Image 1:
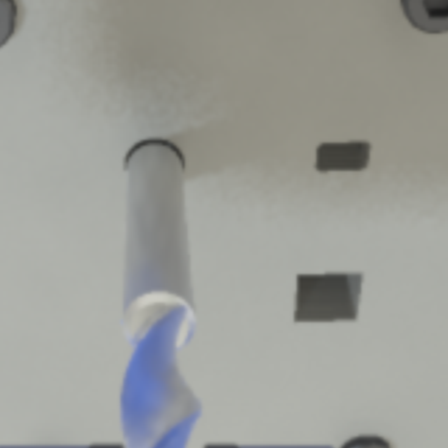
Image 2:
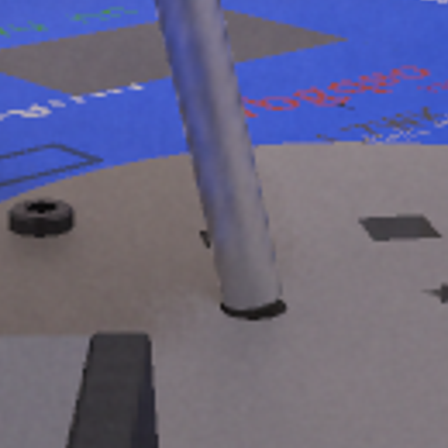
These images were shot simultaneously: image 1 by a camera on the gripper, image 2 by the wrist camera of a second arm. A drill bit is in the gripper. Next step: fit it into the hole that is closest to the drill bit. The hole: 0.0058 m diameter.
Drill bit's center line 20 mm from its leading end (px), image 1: (157, 266)
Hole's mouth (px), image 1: (154, 164)
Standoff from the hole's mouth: 1 mm
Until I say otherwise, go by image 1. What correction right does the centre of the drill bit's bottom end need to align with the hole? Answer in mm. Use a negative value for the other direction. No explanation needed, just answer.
0
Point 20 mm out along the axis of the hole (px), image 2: (255, 81)
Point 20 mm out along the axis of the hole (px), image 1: (158, 305)
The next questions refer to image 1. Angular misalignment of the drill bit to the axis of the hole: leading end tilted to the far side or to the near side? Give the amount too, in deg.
12° to the far side
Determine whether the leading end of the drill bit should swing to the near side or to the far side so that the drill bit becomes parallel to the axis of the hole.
Near side
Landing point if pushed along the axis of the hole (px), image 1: (154, 164)
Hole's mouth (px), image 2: (253, 307)
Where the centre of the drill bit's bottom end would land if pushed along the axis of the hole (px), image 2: (254, 307)
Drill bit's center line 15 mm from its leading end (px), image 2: (218, 138)
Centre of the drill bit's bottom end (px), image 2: (254, 301)
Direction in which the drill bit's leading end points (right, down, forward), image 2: [0.18, 0.93, 0.33]
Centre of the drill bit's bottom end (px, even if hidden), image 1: (154, 168)
